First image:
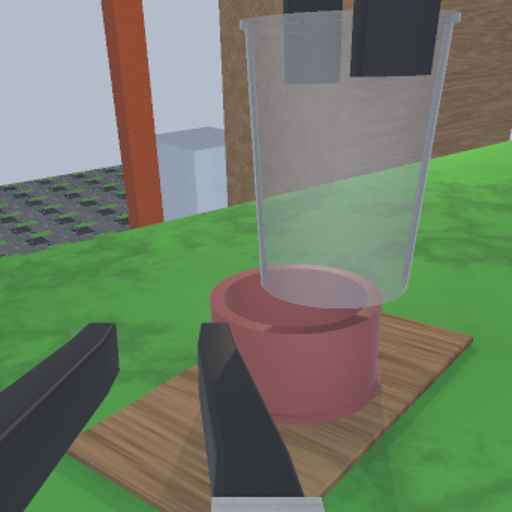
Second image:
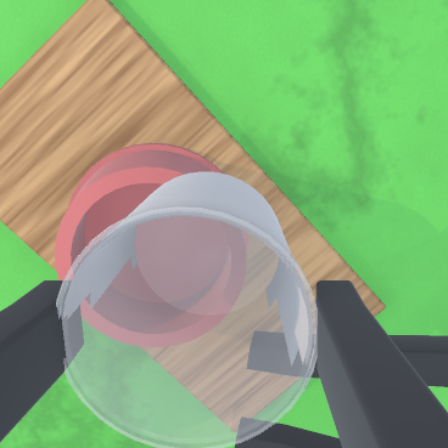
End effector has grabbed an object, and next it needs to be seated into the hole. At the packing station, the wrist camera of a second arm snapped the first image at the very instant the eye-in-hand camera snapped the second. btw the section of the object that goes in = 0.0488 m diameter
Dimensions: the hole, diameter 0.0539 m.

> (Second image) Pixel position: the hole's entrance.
(152, 261)
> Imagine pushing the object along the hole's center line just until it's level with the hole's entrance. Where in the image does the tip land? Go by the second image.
(207, 236)
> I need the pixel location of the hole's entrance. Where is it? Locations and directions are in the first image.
(295, 294)
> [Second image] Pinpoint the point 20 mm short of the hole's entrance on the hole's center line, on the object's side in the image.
(147, 280)
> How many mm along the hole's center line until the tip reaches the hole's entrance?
11.8 mm
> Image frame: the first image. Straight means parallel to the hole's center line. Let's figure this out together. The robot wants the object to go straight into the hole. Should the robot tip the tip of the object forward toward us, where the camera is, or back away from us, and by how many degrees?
Back away from us, 3 degrees.
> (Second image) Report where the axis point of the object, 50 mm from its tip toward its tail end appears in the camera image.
(197, 297)
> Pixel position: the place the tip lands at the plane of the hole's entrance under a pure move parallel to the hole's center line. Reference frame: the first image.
(331, 313)
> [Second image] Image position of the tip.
(207, 246)
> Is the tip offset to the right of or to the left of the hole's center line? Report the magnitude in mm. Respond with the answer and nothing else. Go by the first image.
Right, 13.3 mm
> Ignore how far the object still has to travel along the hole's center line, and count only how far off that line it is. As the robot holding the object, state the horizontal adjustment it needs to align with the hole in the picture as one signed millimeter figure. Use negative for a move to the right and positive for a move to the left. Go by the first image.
+13.3 mm
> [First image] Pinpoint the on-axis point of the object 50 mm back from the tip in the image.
(341, 124)
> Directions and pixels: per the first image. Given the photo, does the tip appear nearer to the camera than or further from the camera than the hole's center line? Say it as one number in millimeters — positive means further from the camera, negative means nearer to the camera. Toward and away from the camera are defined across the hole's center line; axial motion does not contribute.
-16.1
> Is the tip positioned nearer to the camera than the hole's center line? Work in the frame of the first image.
Yes
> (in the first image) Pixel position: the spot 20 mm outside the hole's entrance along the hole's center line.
(295, 243)
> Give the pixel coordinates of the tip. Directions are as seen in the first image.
(333, 282)
